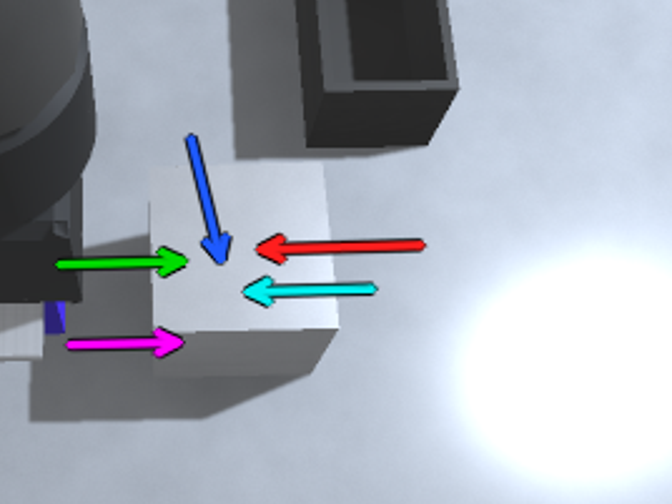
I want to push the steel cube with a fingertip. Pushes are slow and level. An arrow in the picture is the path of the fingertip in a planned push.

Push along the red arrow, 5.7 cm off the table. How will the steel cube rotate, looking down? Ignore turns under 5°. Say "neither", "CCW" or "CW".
neither
